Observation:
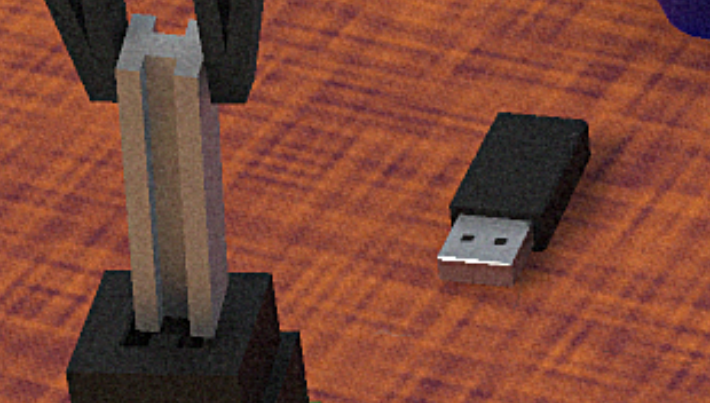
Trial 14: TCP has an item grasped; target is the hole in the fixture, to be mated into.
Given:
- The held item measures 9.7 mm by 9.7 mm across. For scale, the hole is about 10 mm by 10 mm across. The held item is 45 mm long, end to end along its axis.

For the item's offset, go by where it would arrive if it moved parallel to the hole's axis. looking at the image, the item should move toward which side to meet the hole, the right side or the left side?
the left side
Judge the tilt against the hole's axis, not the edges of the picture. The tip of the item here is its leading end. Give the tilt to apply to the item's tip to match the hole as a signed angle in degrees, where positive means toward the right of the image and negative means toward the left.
+3.4°
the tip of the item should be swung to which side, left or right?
right
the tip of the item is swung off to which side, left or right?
left
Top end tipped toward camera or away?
toward
